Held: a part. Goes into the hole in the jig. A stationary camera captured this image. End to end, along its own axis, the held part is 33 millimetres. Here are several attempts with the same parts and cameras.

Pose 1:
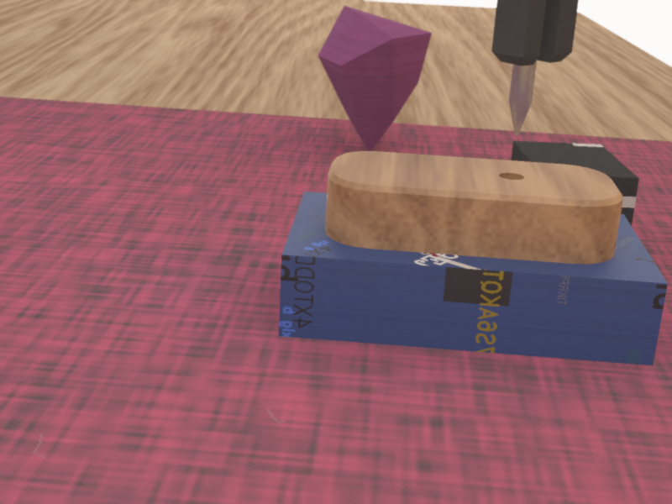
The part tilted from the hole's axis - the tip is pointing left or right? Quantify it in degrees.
0°

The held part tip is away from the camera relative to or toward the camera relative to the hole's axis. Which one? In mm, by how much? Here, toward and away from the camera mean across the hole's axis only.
0 mm

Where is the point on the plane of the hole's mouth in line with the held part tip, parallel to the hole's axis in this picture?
(511, 176)

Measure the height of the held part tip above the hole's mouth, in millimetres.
9 mm

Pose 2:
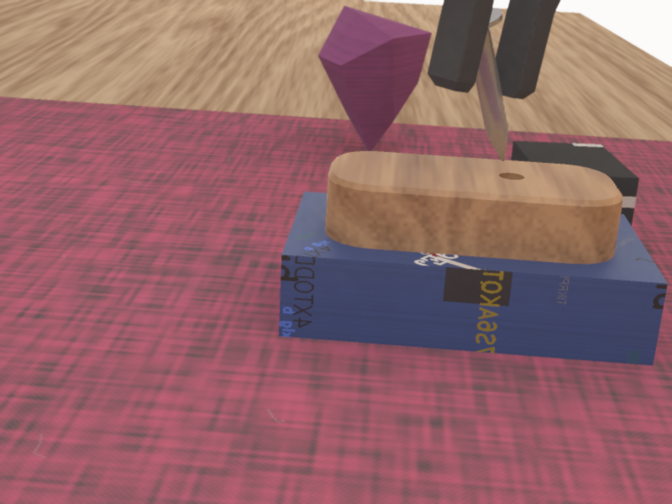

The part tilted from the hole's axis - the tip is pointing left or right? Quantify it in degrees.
Right, 15°

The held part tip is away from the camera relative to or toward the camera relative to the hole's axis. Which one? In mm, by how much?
0 mm

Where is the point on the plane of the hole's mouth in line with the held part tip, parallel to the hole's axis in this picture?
(501, 175)

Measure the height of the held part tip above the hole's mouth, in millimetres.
3 mm

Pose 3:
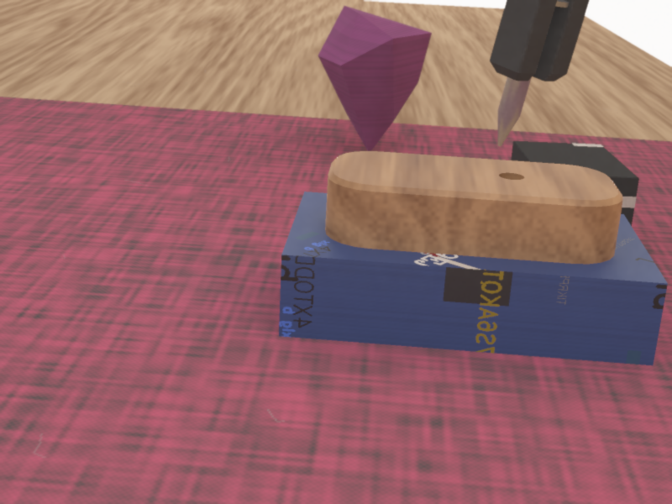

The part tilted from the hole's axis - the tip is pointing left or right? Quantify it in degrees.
Left, 10°

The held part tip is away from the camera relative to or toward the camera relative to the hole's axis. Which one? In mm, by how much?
0 mm

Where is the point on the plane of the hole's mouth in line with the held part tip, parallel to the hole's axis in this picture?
(496, 174)

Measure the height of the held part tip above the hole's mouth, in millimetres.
6 mm

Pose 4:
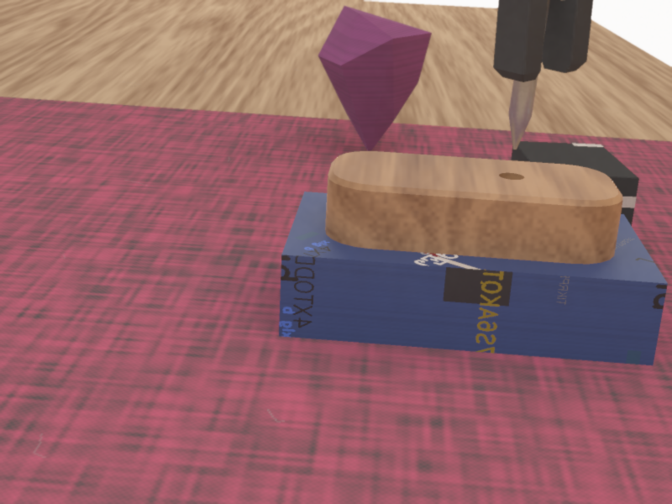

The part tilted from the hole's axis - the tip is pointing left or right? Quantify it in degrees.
Left, 2°

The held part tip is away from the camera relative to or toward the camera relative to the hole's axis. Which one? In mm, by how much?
Toward, 2 mm

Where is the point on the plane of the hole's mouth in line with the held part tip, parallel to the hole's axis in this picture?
(511, 178)

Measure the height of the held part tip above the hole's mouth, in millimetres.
6 mm

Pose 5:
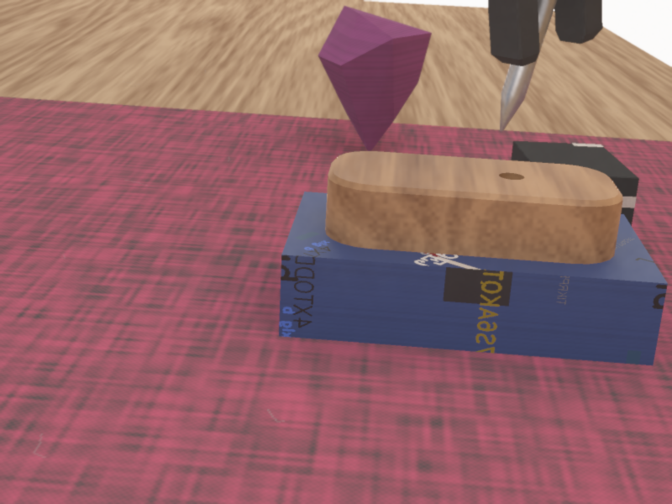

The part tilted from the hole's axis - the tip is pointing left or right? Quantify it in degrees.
Left, 12°

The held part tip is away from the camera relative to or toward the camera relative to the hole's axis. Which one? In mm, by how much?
Toward, 9 mm

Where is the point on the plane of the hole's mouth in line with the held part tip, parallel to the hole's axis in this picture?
(495, 186)

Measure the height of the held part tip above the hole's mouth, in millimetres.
12 mm

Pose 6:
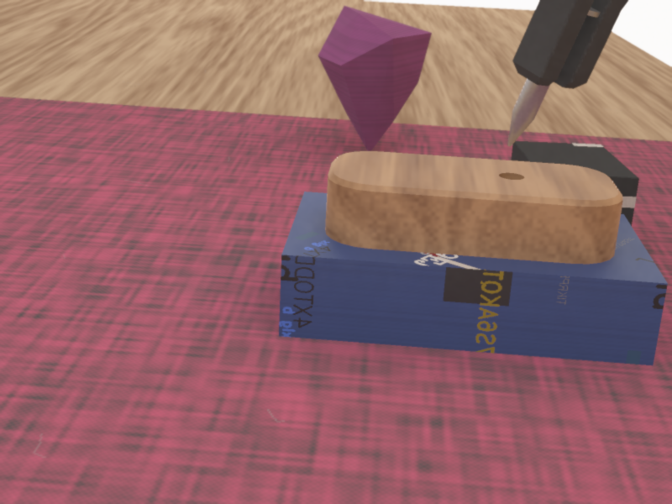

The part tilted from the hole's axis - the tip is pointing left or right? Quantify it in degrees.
Left, 18°

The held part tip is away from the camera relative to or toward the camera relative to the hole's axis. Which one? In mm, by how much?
Toward, 1 mm

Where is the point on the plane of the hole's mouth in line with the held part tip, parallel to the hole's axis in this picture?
(505, 177)

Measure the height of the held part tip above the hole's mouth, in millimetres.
7 mm

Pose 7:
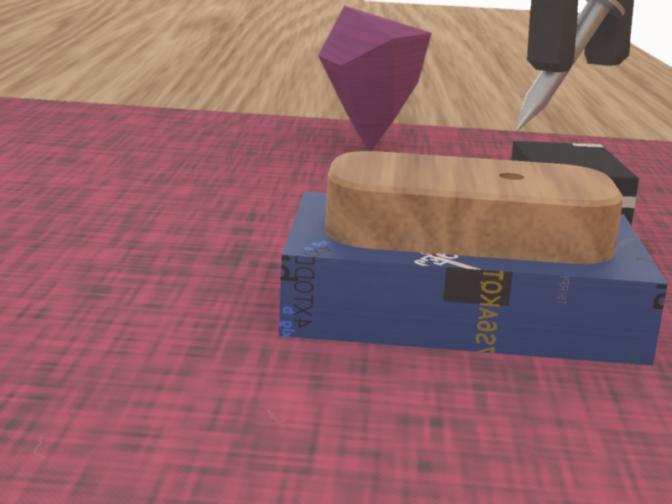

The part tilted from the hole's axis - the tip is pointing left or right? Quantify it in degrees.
Left, 27°

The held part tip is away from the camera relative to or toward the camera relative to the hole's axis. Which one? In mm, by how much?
0 mm

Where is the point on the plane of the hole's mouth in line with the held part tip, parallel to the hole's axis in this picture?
(511, 176)

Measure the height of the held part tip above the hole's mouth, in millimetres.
10 mm

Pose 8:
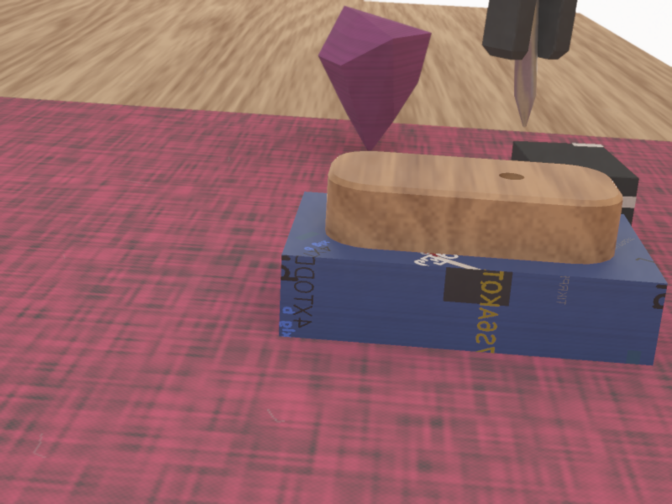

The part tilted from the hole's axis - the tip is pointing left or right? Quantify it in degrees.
Right, 5°

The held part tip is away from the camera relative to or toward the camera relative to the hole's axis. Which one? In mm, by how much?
Away, 11 mm

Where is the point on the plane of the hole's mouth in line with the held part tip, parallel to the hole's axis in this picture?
(519, 164)

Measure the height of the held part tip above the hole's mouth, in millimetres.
9 mm
